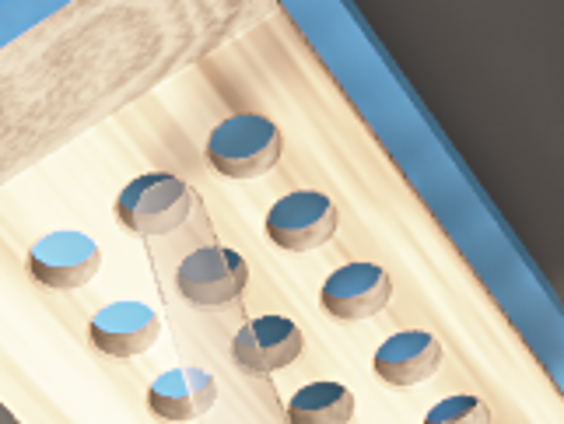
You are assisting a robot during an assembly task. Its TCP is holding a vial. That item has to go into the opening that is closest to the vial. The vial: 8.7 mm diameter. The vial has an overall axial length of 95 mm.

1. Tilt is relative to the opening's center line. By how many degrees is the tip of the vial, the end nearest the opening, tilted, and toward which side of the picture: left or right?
4.0° to the left
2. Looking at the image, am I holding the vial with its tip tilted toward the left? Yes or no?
Yes
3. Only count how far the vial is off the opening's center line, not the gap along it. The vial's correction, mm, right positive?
-2 mm
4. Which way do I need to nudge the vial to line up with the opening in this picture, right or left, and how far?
Left, 2 mm
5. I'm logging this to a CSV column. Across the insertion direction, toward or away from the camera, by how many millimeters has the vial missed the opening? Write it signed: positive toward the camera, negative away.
4
